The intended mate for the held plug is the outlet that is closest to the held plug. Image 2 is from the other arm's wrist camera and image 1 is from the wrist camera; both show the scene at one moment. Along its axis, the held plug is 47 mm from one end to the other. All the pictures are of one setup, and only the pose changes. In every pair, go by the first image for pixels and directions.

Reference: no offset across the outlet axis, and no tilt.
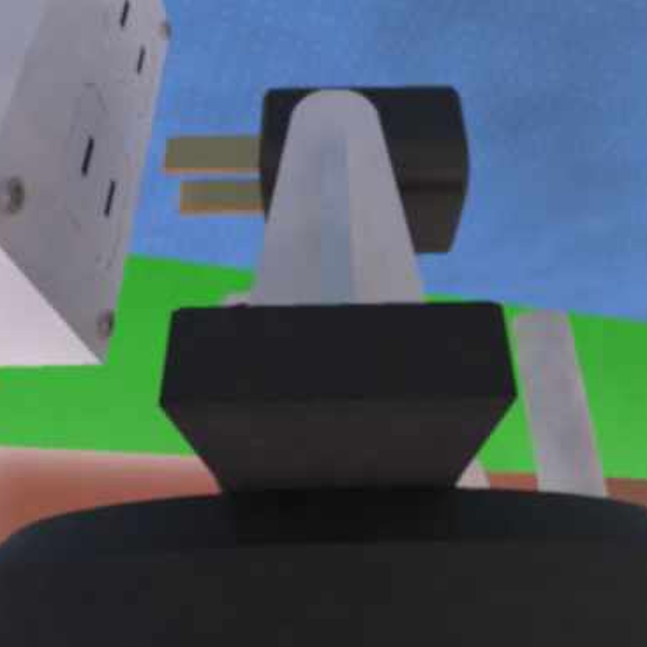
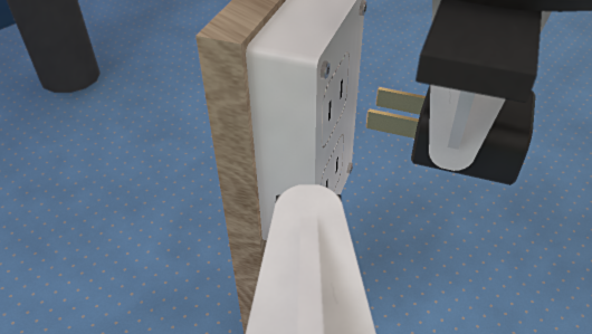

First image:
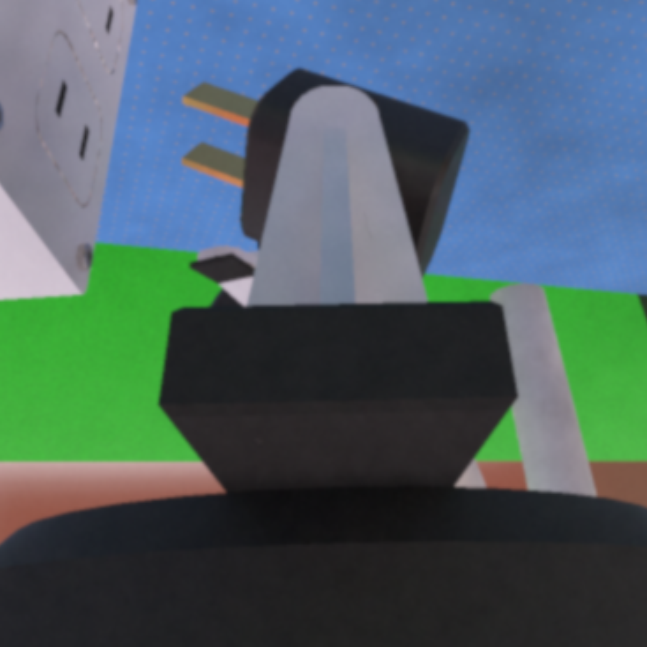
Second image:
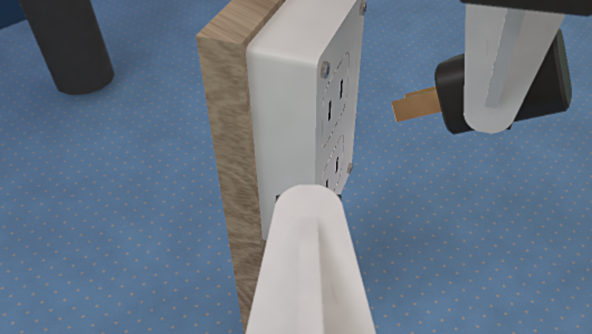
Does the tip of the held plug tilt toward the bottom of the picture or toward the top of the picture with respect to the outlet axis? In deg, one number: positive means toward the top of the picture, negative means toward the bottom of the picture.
21
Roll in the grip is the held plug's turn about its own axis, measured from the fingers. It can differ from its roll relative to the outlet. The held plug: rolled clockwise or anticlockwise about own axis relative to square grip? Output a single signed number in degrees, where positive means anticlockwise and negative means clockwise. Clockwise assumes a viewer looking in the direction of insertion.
-22
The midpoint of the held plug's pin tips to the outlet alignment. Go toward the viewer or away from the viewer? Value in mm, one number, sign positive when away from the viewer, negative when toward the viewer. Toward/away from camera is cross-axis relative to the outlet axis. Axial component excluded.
1.2
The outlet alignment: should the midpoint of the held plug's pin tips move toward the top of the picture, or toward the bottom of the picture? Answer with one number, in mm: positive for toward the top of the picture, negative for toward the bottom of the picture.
1.3
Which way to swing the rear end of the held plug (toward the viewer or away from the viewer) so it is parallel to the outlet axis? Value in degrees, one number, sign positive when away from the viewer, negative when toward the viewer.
19
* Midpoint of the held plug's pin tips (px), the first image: [190, 122]
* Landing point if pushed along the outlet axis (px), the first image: [71, 129]
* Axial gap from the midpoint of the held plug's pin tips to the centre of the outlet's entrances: 20.8 mm

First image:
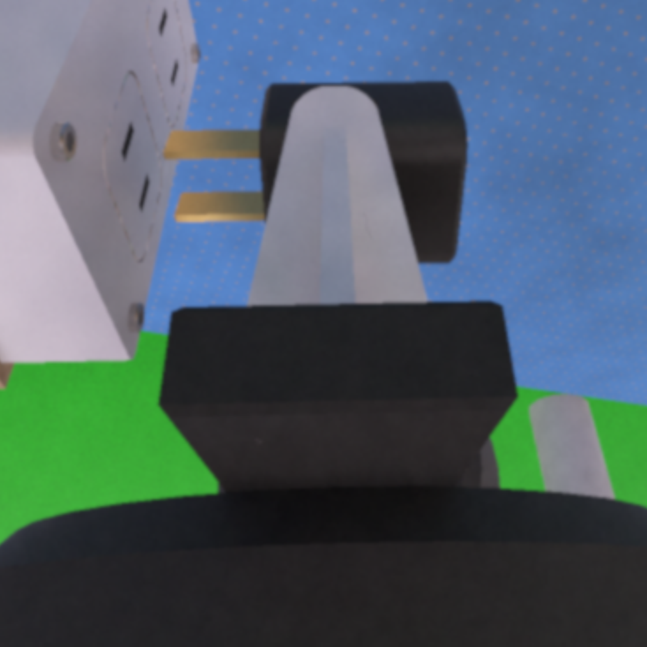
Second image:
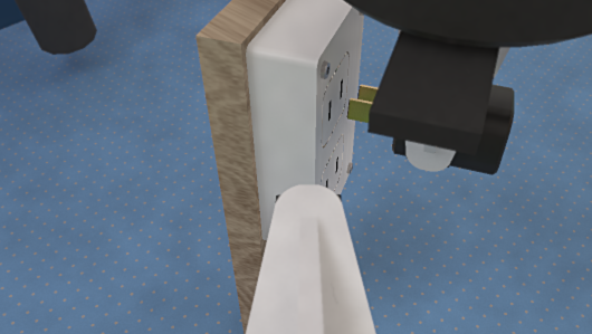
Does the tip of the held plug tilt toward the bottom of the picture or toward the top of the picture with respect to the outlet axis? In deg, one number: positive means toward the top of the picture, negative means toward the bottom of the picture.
0
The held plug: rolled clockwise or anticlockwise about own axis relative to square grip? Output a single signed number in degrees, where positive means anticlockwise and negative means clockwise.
-21
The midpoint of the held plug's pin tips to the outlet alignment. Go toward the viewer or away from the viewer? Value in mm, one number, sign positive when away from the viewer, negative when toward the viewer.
0.4
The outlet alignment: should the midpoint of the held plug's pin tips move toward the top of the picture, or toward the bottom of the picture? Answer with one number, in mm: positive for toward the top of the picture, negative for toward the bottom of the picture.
1.5
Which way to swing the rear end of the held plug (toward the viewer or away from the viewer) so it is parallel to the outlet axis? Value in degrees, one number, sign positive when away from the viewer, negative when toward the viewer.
0
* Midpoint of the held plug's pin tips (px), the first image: [172, 176]
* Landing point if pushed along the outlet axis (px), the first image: [135, 177]
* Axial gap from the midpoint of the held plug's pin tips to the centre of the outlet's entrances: 6.0 mm

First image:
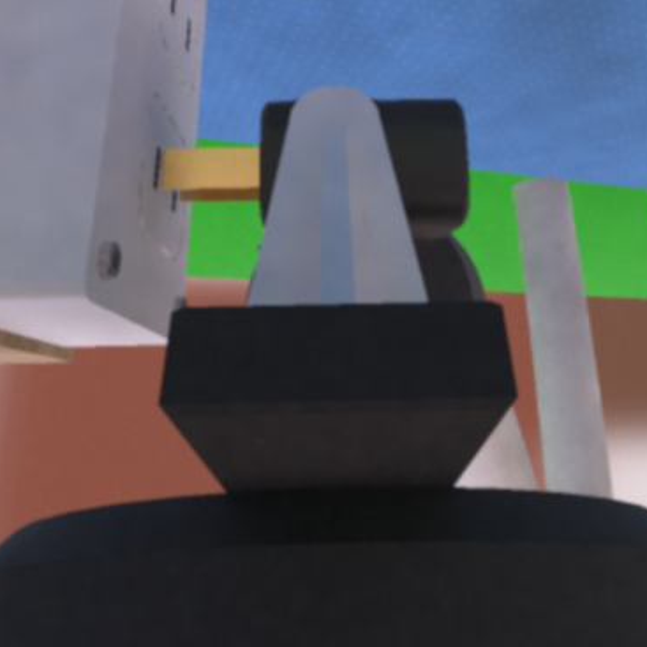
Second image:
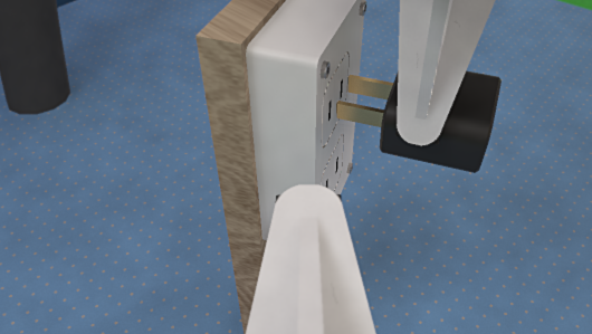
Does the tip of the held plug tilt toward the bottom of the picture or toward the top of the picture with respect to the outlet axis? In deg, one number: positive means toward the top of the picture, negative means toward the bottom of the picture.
0
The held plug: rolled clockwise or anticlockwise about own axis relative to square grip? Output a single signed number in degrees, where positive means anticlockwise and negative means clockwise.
23
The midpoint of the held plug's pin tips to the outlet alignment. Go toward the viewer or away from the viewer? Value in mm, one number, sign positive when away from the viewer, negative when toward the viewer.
2.4
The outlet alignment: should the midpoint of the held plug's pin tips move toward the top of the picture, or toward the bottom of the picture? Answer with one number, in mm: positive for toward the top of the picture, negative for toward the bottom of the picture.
-0.7
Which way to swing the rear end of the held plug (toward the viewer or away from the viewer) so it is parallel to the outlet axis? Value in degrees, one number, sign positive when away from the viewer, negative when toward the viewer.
0
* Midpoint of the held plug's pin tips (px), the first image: [172, 177]
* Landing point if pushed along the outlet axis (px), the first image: [162, 177]
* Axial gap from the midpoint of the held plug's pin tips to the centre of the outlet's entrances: 1.5 mm
